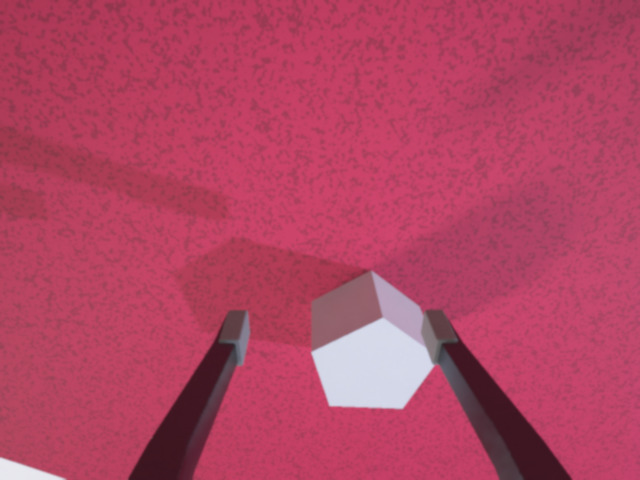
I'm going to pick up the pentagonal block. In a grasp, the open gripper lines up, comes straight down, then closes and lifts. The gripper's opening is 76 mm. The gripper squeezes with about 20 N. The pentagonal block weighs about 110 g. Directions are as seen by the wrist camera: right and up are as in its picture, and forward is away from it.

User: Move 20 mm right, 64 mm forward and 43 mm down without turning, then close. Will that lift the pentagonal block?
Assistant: Yes.
